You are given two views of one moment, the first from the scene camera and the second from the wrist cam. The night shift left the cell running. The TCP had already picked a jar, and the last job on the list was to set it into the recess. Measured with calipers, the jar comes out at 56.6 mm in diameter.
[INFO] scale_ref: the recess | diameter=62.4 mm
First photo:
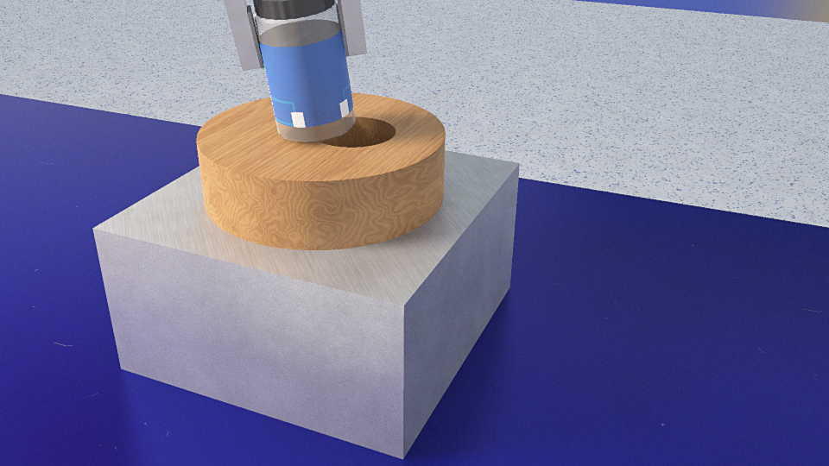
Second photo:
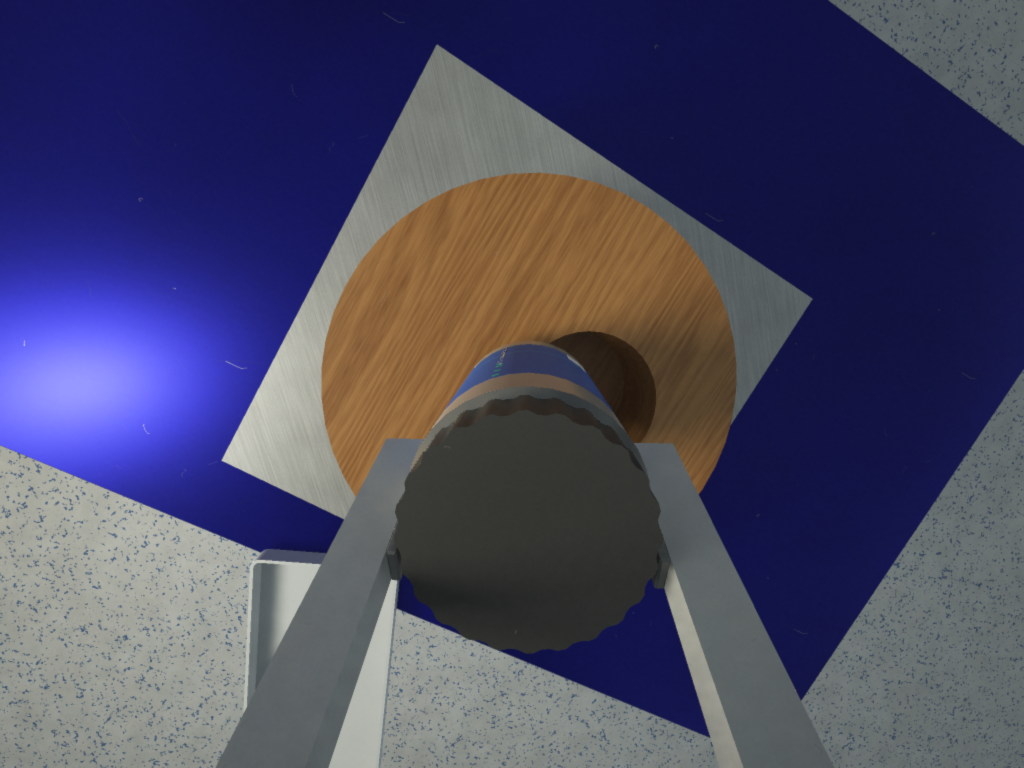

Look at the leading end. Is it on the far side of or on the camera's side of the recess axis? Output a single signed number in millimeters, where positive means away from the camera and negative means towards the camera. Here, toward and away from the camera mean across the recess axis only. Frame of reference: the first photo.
-0.9
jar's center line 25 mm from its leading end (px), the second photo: (528, 425)
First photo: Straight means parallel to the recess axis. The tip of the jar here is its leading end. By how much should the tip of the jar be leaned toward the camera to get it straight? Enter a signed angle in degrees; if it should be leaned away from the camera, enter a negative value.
3°
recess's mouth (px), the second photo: (587, 402)
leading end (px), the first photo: (317, 127)
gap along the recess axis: 4.5 mm
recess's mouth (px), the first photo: (353, 131)
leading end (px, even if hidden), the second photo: (528, 406)
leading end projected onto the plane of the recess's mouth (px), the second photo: (527, 404)
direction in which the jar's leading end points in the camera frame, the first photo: [0.10, 0.84, 0.53]
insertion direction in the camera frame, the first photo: [-0.01, 0.88, 0.47]
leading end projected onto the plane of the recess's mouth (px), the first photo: (317, 132)
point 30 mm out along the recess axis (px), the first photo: (352, 91)
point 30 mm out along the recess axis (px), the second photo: (607, 419)
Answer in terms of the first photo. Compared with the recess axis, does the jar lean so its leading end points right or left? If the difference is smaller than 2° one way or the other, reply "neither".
right
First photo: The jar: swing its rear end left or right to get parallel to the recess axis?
right
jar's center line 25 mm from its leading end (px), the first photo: (311, 94)
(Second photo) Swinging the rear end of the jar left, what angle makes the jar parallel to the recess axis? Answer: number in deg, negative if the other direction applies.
-7
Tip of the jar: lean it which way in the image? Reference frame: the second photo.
Left
